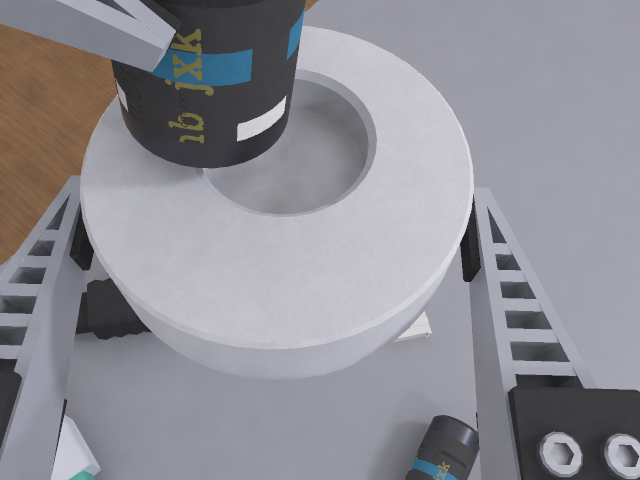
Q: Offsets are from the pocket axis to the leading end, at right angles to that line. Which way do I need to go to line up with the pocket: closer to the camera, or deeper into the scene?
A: Closer to the camera.

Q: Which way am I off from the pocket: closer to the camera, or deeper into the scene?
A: Deeper into the scene.

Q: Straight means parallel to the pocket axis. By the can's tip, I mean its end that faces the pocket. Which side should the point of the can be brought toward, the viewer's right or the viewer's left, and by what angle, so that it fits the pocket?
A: The viewer's right, 8°

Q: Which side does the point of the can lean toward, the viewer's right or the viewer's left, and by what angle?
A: The viewer's left, 8°

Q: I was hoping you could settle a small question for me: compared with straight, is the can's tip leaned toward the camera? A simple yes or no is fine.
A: Yes

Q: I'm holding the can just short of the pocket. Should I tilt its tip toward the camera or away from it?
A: Away from the camera.

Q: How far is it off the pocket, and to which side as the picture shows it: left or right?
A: 12 mm to the left

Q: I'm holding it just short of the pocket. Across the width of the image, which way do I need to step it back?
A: To the right.

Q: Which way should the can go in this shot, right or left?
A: It should go right.
